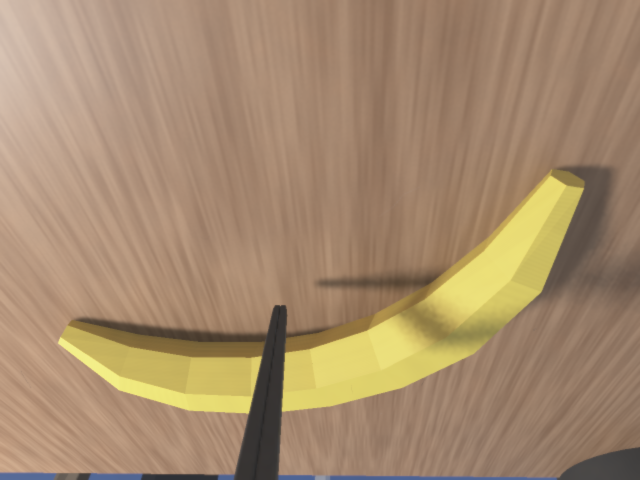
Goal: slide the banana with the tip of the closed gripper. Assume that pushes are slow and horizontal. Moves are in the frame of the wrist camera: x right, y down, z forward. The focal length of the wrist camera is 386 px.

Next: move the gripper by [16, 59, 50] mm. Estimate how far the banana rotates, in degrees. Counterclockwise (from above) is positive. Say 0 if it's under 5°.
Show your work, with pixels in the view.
The push goes from [280, 308] to [324, 414].
In the view, it goes mostly down.
The center of mass is at [311, 349].
The push's line passes left of the center of mass.
Pushing down, left of the center of mass, turns it counterclockwise.
Answer: 18

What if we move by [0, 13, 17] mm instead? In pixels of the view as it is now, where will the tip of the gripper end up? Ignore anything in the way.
[285, 332]

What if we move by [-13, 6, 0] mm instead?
[243, 326]

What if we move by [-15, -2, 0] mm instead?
[236, 302]
